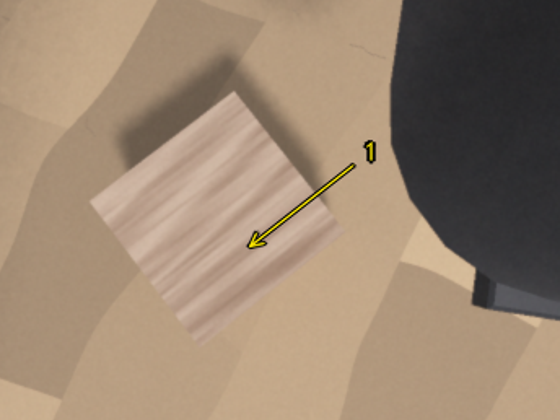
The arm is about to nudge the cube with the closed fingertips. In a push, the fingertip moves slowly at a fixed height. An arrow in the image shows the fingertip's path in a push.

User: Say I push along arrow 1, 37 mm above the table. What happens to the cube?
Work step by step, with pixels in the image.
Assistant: The push goes from [353, 165] to [250, 246].
In the image, it goes mostly left.
The center of mass is at [229, 221].
The push's line passes below the center of mass.
Pushing left, below the center of mass, turns it clockwise.
Answer: It slides, and turns clockwise by about 45° (seen from above).
